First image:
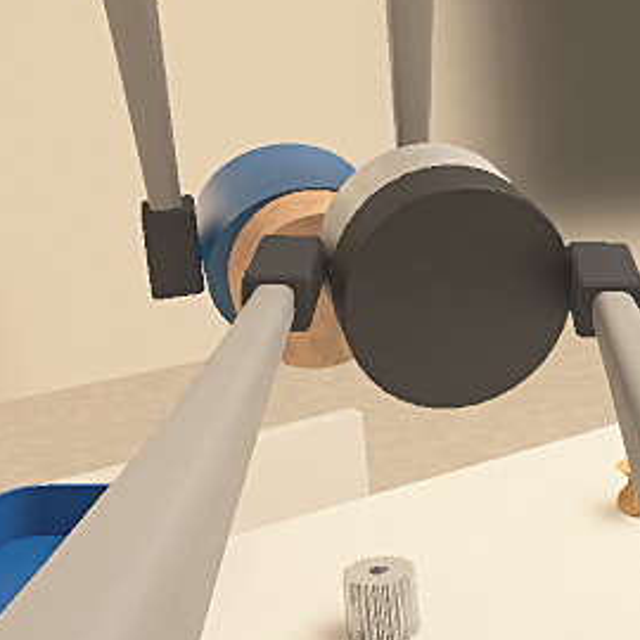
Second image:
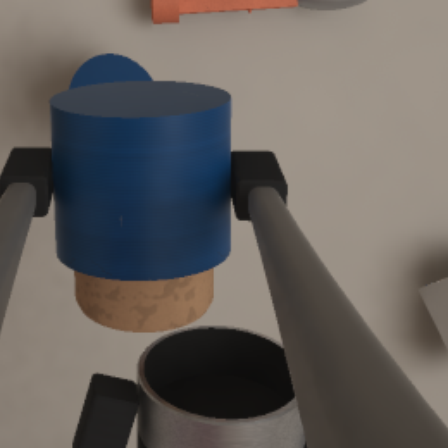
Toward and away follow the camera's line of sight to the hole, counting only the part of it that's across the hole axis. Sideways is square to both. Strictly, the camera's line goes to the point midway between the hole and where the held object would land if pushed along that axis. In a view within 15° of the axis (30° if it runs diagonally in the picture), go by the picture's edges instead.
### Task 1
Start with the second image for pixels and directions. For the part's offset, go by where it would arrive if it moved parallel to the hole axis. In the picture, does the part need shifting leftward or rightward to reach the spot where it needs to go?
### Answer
It needs shifting rightward.
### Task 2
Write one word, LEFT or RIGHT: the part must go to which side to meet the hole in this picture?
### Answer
RIGHT
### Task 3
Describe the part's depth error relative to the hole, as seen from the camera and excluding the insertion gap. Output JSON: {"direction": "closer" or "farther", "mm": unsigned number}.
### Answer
{"direction": "farther", "mm": 9.4}
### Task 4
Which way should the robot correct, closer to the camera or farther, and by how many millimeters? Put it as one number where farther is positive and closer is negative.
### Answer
-9.4 mm
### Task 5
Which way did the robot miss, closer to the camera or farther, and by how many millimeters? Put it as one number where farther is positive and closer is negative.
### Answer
+9.4 mm
